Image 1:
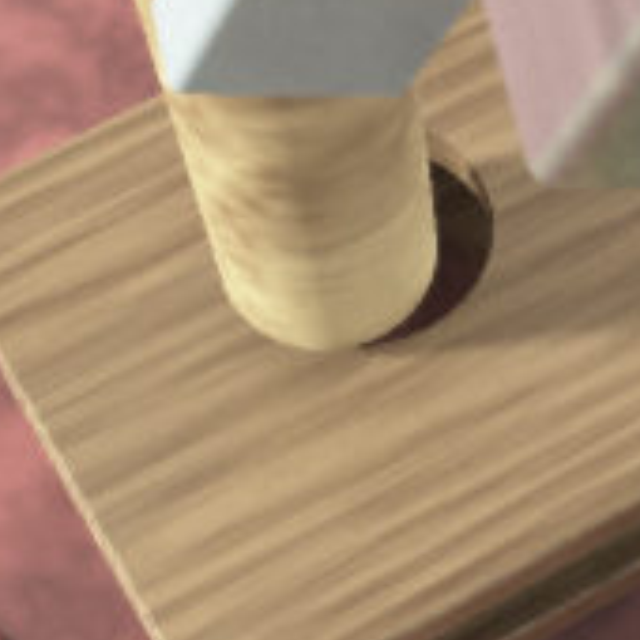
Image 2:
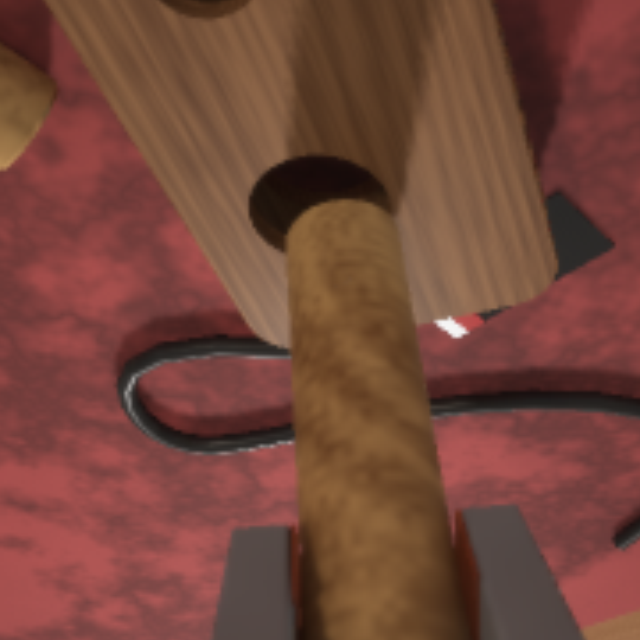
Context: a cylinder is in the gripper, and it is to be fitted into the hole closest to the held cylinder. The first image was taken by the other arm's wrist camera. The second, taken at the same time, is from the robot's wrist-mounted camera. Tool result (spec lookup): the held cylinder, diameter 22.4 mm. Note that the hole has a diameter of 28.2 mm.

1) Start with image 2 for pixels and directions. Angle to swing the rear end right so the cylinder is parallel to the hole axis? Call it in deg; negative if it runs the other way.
-5.5

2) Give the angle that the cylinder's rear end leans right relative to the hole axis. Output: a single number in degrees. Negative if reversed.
5.5

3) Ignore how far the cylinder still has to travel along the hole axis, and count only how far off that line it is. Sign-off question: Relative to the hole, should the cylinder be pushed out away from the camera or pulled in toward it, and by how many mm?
In toward the camera, 4 mm

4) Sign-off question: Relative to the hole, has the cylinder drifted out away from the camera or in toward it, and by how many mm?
Out away from the camera, 4 mm
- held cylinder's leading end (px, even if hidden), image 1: (329, 254)
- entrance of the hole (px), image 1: (361, 229)
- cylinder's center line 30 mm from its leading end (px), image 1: (299, 113)
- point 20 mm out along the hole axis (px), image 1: (341, 122)
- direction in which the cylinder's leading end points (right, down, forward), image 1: [0.00, 0.38, 0.93]
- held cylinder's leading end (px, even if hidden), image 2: (342, 238)
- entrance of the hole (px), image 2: (319, 211)
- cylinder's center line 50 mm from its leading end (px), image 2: (366, 455)
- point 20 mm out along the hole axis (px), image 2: (315, 284)
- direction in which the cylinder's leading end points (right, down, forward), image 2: [-0.09, -0.70, 0.71]
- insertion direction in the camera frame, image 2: [0.01, -0.70, 0.72]
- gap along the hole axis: 4 mm
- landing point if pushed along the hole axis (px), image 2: (342, 225)
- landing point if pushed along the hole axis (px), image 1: (332, 273)
